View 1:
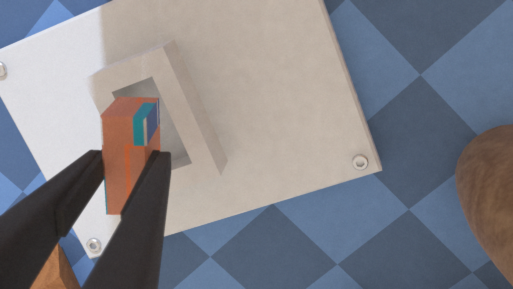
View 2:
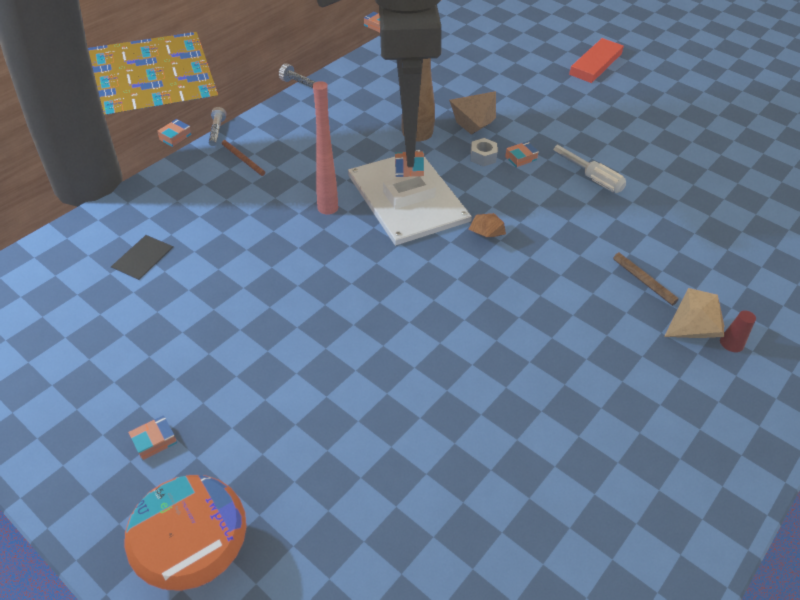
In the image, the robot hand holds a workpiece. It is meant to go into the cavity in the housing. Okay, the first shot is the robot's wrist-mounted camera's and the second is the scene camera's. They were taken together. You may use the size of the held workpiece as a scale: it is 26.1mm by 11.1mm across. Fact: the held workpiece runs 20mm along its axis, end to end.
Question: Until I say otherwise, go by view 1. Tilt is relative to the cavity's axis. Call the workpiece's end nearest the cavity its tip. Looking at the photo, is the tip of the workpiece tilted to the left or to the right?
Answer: To the left.
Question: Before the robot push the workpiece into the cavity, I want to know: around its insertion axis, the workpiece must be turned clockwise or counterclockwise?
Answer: Counterclockwise
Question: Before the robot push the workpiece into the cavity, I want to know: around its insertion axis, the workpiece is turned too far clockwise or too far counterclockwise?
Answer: Too far clockwise
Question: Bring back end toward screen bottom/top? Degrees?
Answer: Toward screen bottom, 2°
